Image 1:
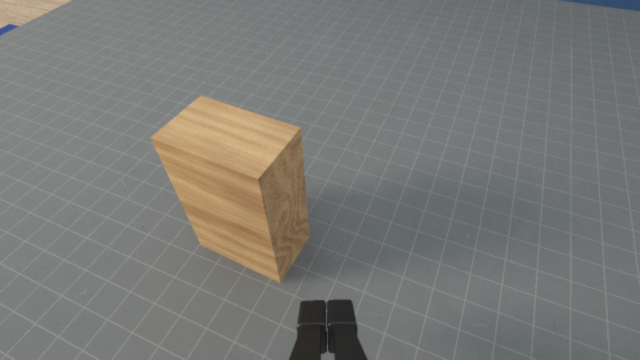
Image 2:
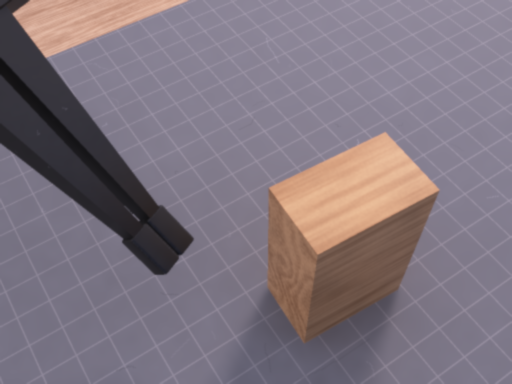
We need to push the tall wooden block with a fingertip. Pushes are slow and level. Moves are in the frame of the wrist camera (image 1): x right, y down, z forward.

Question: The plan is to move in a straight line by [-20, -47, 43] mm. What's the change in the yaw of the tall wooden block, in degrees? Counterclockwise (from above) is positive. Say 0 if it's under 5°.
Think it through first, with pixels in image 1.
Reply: The push goes from [326, 313] to [282, 180].
In image 1, it goes mostly up.
The center of mass is at [243, 195]. Projected to the push's height, it's at [244, 201].
The push's line passes right of the center of mass.
Pushing up, right of the center of mass, turns it counterclockwise.
Answer: 28

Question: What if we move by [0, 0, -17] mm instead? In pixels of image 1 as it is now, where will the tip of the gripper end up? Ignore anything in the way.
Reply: [327, 333]

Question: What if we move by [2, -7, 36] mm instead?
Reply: [328, 267]

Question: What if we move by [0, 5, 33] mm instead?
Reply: [325, 297]

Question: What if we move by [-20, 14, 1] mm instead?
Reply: [270, 352]

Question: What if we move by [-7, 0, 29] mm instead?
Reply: [309, 289]
